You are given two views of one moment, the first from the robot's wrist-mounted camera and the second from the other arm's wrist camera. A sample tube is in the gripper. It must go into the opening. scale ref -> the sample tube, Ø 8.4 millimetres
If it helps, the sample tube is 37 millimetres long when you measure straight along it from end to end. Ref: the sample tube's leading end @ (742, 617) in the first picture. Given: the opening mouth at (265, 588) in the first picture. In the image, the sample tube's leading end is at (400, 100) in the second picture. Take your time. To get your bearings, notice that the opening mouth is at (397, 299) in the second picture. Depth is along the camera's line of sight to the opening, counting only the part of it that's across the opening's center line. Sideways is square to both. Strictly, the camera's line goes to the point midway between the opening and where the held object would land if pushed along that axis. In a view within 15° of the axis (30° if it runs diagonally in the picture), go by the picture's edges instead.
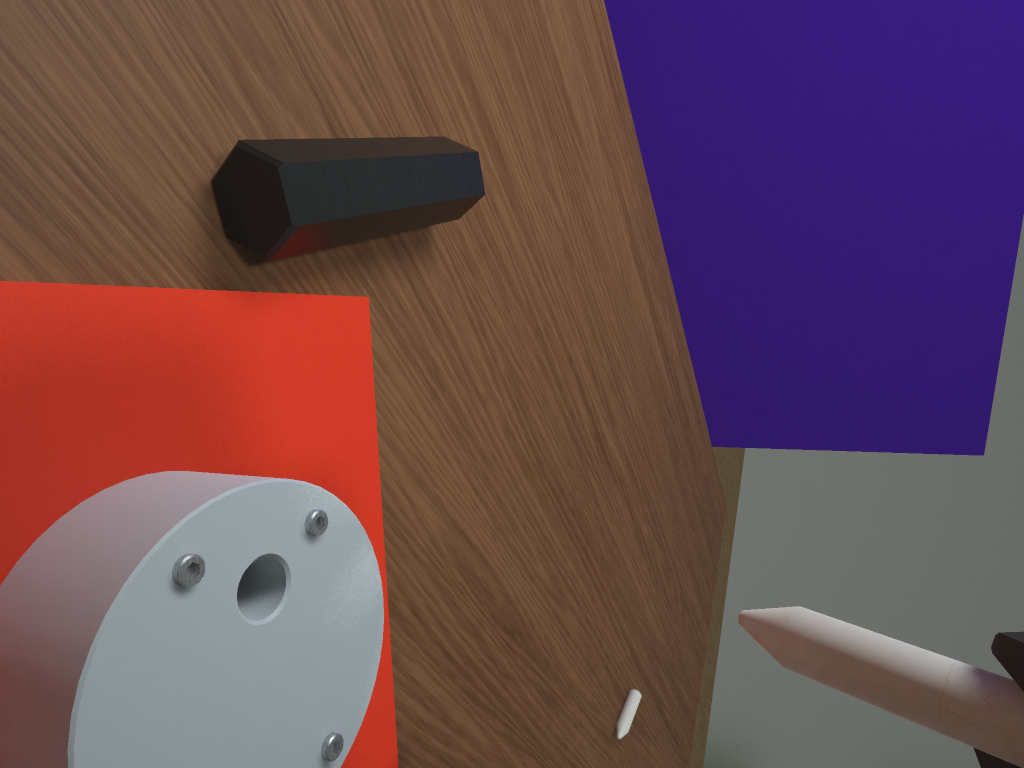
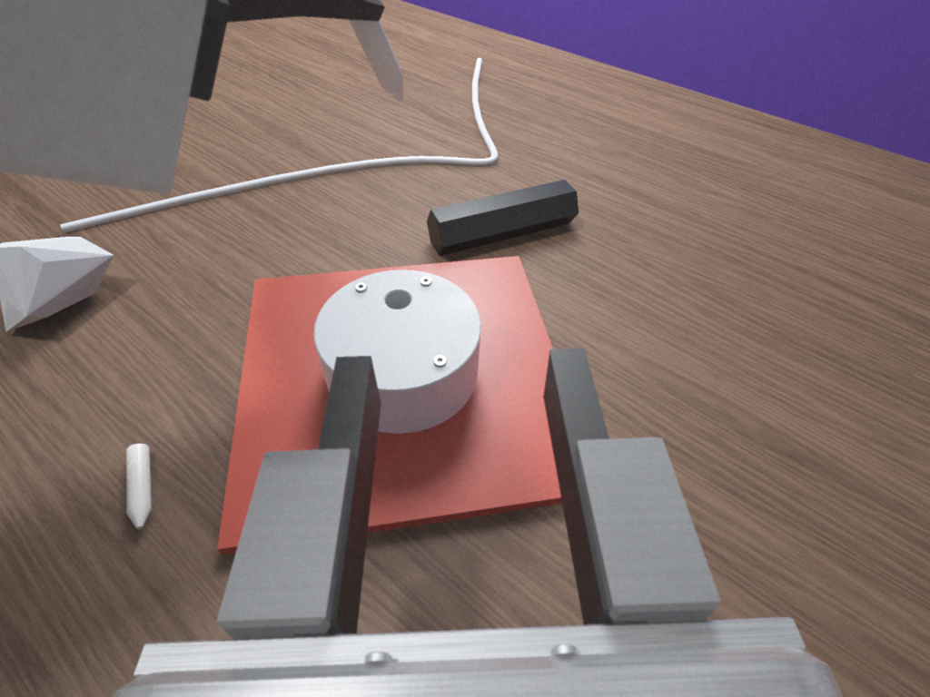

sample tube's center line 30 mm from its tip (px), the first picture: (990, 712)
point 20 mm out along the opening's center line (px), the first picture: (343, 603)
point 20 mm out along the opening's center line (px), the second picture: (394, 265)
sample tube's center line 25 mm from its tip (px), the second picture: (367, 26)
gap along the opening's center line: 88.3 mm
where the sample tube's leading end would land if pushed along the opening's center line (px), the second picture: (413, 290)
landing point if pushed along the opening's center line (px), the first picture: (292, 552)

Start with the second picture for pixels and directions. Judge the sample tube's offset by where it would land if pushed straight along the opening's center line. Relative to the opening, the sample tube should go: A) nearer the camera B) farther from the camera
A

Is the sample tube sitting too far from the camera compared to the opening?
Yes

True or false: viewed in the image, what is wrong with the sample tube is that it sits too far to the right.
True

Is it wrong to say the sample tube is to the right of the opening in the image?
No

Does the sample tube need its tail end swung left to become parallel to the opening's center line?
no

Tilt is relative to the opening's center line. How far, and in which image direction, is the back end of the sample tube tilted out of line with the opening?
20.6° to the left

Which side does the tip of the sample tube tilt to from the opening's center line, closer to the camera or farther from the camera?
farther

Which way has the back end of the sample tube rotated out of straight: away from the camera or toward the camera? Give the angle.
Toward the camera, 5.2°
